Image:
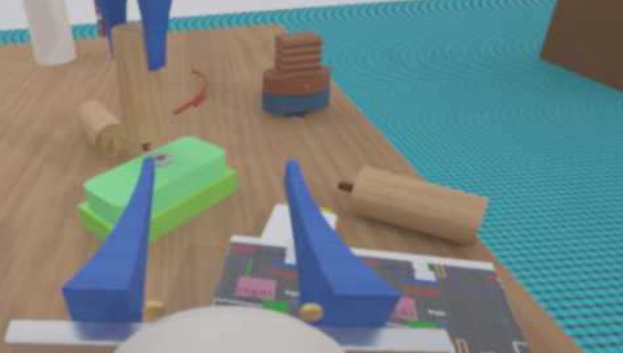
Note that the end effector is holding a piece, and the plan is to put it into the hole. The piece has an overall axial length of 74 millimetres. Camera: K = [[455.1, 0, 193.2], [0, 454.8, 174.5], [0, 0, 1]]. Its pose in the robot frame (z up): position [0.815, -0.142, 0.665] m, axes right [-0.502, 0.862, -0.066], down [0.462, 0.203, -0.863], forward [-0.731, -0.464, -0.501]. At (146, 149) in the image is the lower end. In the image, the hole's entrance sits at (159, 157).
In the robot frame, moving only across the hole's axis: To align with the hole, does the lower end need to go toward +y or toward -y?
+y
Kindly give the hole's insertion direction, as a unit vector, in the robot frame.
[0.00, 0.00, -1.00]
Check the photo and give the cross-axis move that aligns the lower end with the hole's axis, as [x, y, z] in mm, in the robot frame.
[2.1, 10.9, 0.0]
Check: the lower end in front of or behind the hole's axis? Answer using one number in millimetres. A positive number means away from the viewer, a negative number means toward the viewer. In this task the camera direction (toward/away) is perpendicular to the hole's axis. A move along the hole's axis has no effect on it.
8
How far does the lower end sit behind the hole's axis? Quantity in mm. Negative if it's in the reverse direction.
8
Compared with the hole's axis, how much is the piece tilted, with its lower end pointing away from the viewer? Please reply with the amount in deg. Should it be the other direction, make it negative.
2
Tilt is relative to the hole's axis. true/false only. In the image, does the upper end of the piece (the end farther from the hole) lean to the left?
false
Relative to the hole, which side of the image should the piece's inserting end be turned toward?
Right
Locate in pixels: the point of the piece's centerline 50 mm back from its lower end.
(139, 71)
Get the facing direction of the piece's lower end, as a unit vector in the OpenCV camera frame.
[0.03, 0.85, 0.53]
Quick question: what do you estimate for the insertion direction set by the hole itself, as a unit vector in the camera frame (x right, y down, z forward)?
[0.07, 0.86, 0.50]
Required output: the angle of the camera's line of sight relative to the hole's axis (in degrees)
63°
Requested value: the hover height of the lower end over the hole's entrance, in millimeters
2 mm
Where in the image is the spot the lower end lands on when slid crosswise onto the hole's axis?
(159, 154)
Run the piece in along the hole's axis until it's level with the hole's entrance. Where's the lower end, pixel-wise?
(147, 152)
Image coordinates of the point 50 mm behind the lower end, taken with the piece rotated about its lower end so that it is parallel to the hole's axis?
(136, 70)
